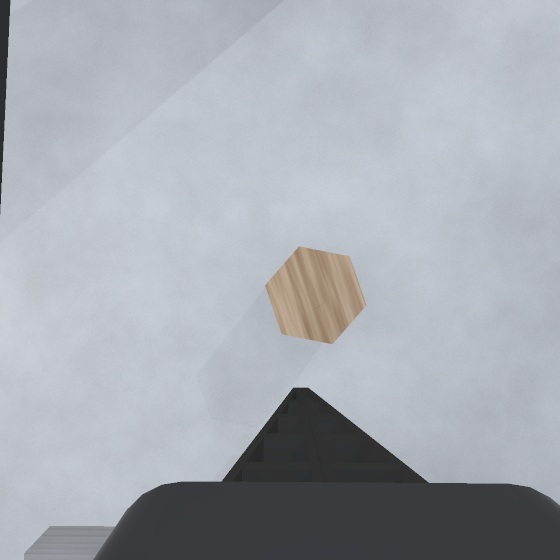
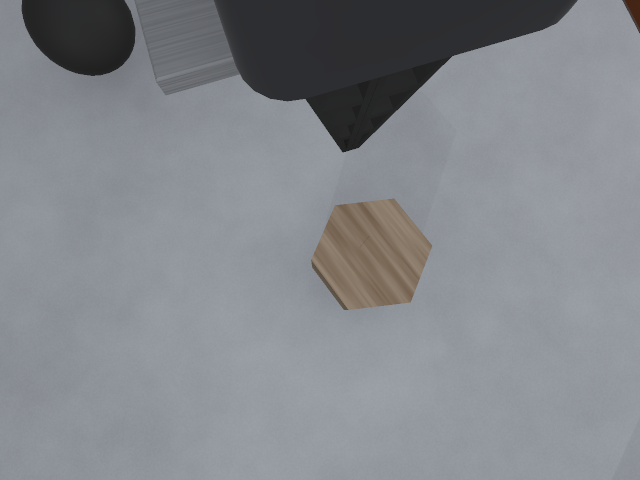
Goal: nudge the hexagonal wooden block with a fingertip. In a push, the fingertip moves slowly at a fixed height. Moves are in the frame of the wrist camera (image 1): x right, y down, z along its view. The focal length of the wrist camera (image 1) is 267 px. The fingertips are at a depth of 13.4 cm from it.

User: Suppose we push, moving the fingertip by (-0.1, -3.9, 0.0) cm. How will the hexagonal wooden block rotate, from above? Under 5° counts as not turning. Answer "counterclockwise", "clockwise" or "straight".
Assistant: clockwise

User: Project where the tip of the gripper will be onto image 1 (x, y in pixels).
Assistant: (298, 315)

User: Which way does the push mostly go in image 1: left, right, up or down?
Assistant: up

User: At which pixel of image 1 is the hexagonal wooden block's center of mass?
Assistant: (312, 293)

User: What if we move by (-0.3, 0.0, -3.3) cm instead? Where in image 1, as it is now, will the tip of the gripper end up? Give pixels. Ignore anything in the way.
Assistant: (300, 428)
